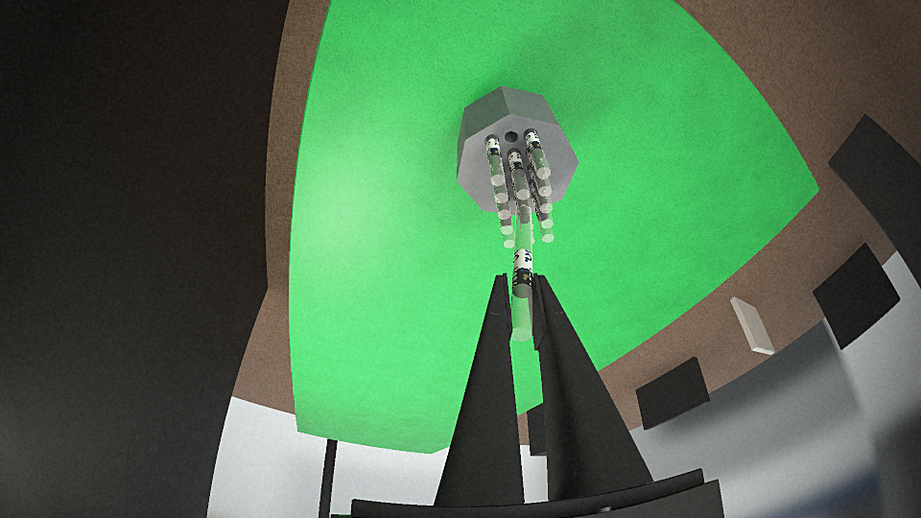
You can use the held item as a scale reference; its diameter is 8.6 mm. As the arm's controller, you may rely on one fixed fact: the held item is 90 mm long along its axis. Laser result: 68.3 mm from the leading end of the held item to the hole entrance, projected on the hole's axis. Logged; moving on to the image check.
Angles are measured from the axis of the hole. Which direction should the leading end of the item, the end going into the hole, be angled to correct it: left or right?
left

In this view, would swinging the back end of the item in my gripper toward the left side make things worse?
Yes

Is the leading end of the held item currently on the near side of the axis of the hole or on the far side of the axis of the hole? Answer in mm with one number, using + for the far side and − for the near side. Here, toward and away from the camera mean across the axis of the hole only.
7

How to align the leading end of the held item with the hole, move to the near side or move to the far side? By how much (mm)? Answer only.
near side, 7 mm

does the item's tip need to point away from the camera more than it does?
no

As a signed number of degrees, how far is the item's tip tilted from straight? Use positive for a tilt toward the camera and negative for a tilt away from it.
-10°
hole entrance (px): x=511, y=137
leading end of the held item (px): x=523, y=205
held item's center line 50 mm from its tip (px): x=522, y=263
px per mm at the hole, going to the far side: 1.2
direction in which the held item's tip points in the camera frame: [0.15, -0.64, 0.75]
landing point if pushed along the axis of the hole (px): x=510, y=146
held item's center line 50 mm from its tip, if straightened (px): x=536, y=273
